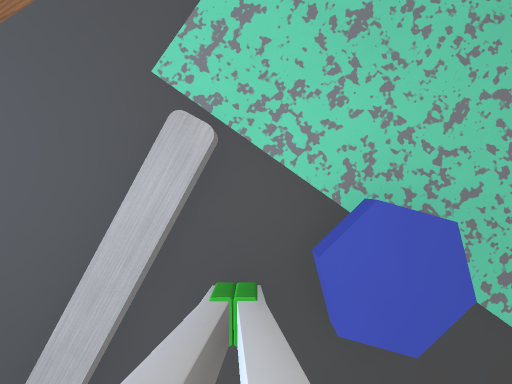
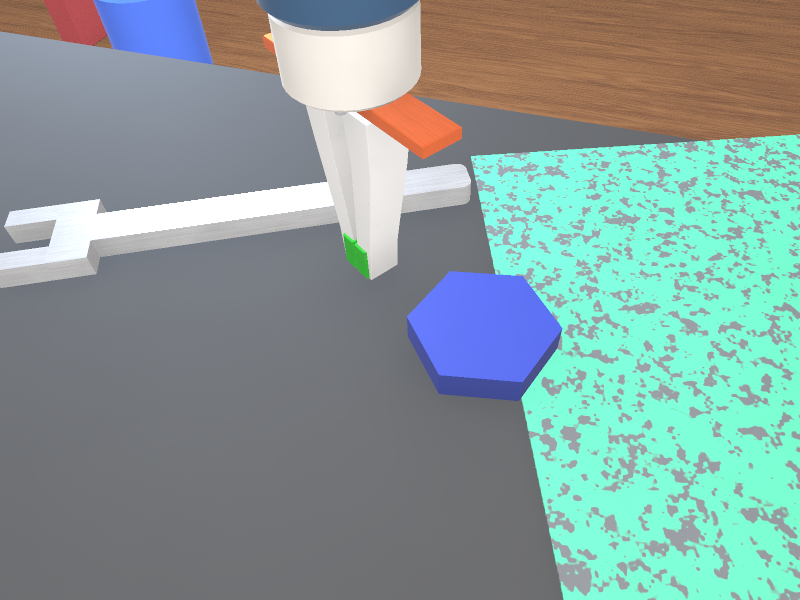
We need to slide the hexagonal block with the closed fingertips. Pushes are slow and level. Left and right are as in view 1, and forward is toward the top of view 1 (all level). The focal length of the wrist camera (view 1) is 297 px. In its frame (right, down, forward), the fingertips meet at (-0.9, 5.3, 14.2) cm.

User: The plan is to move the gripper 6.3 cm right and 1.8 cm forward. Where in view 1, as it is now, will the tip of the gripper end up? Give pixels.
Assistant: (368, 265)

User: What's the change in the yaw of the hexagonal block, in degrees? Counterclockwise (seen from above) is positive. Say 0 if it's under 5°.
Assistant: -16

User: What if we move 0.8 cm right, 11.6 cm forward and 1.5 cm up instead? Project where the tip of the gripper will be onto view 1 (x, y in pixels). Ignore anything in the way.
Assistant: (252, 41)
